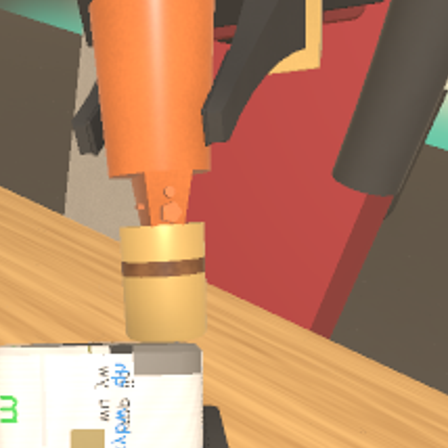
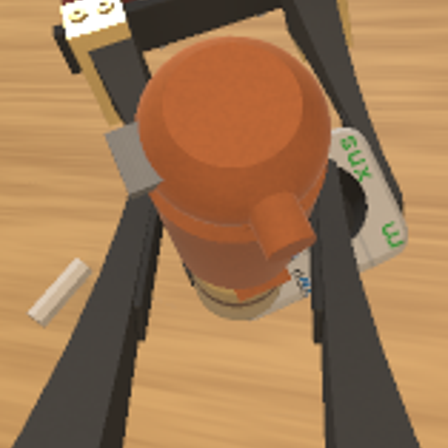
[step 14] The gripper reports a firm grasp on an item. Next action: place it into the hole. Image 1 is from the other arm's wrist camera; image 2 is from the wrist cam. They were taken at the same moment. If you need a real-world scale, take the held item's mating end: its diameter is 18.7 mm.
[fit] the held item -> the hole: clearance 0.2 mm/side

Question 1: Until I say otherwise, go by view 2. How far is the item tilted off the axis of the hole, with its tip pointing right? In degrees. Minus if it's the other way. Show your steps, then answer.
Tip at [238, 277]
50 mm back along its center line: [235, 198]
If it were straight, that would be at [238, 255]
The difference has a component of 3.6 px left
At about 6.51 px/mm, that's 3.6 / 6.51 = 0.6 mm
Its rear end leans asin(0.6 / 50) = 1° that way, so its tip points right
So: 1
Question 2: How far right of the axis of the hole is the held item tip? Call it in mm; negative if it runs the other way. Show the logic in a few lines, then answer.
Tip at [238, 277], hole at [324, 206]
Gap along the axis ≈ 1.8 mm
Pushed straight in, it lands at [238, 278]
Its miss has a component of 85.9 px left
Scale that way ≈ 4.62 px/mm
Offset = 85.9 / 4.62 = 18.6 mm
So: -18.6
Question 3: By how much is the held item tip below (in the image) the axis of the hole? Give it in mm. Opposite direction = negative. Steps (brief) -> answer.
Tip at [238, 277], hole at [324, 206]
Gap along the axis ≈ 1.8 mm
Pushed straight in, it lands at [238, 278]
Its miss has a component of 72.4 px down in the image
Scale that way ≈ 4.59 px/mm
Offset = 72.4 / 4.59 = 15.8 mm
So: 15.8
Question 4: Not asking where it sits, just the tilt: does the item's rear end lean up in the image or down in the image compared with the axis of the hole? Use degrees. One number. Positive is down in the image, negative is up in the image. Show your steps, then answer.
Tip at [238, 277]
50 mm back along its center line: [235, 198]
If it were straight, that would be at [238, 255]
The difference has a component of 58.1 px up in the image
At about 6.43 px/mm, that's 58.1 / 6.43 = 9.0 mm
Its rear end leans asin(9.0 / 50) = 10° that way, so its tip points down in the image
So: -10
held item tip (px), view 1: [166, 334]
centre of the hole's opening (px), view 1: [64, 344]
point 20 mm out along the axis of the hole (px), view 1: [62, 251]
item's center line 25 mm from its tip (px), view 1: [161, 223]
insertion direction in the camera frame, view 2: [-0.05, 0.21, 0.98]
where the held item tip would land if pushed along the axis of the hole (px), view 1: [166, 342]
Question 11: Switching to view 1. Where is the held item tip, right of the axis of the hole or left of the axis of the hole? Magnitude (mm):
22.8 mm right
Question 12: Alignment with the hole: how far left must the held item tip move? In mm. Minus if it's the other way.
22.8
